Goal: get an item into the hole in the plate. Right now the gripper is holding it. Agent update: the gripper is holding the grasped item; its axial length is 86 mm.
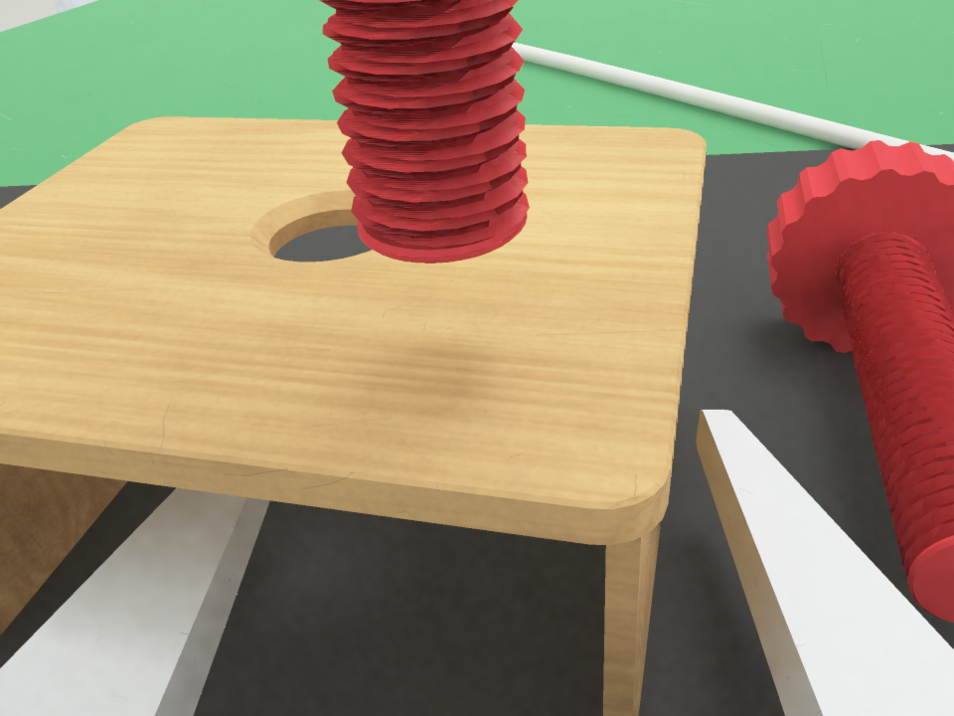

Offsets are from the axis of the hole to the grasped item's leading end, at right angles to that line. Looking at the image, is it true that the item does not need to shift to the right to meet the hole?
Yes
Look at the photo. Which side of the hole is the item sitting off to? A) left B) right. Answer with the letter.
B
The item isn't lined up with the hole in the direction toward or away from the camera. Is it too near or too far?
Too near
